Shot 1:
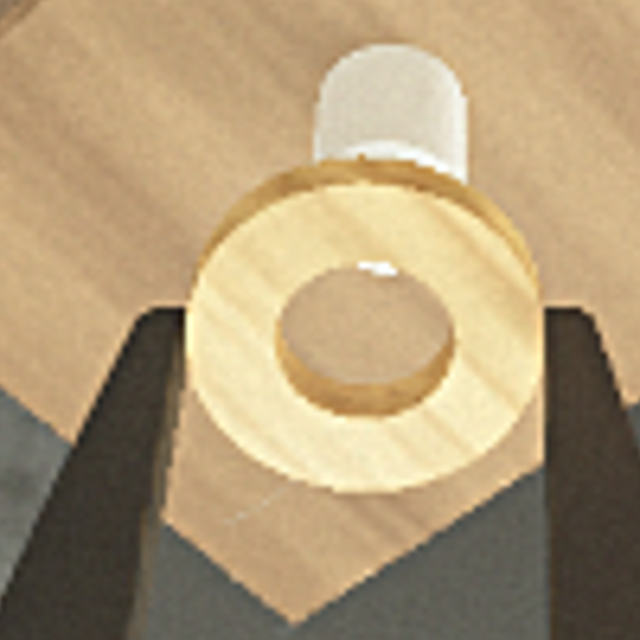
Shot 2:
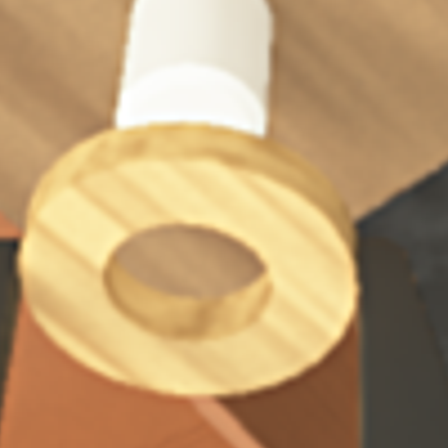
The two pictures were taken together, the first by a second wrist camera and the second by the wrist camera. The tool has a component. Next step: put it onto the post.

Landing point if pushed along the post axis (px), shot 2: (202,138)
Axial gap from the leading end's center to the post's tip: 13 mm

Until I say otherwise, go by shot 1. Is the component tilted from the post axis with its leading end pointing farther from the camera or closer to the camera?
Farther

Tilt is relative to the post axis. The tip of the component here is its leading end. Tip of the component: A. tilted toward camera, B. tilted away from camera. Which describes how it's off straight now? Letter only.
B
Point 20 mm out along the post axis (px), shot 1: (374,375)

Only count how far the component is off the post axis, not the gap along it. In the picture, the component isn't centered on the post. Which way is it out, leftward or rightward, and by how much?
Leftward, 1 mm

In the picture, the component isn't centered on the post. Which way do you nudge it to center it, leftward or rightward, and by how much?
Rightward, 1 mm
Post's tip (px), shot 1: (384,215)
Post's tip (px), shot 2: (191,134)
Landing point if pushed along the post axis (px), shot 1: (372,210)
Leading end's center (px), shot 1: (365,310)
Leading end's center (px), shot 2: (192,241)
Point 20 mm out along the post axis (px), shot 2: (174,297)
